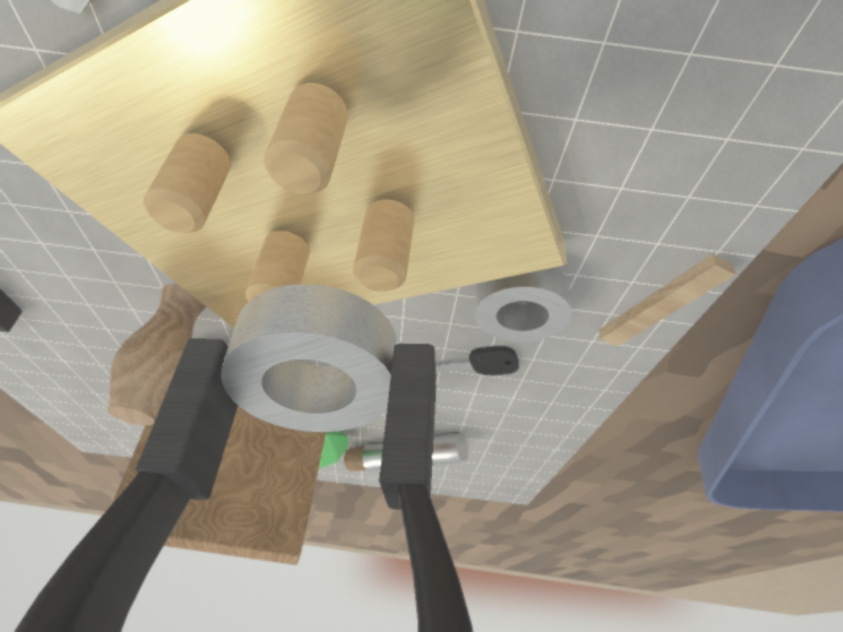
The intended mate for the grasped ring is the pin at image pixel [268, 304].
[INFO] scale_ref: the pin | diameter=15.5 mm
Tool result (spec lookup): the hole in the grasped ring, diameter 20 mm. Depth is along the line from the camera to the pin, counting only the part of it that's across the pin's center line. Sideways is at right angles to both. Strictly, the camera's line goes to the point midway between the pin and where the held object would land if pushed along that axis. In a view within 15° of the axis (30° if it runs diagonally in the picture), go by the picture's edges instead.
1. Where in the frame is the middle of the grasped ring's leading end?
[318, 340]

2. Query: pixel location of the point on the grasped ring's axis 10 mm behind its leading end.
[311, 375]

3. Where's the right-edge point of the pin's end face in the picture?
[286, 309]

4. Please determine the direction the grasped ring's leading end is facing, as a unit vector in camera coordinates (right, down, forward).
[0.00, -0.74, 0.68]

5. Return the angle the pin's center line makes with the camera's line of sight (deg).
57 degrees

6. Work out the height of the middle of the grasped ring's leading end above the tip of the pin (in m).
0.0303 m

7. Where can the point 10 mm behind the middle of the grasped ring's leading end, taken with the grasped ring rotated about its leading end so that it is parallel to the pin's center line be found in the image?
[308, 378]

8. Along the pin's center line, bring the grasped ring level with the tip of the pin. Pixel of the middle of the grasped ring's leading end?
[341, 243]

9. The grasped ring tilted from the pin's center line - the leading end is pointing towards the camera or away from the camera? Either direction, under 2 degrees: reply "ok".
Away

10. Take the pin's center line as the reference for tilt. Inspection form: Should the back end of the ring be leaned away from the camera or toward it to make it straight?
The back end should be leaned 9° away from the camera.

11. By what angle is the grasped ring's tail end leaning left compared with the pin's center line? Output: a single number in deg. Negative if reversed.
-2

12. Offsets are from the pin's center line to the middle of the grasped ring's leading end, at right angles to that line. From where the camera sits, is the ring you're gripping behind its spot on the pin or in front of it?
In front

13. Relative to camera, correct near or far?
Far
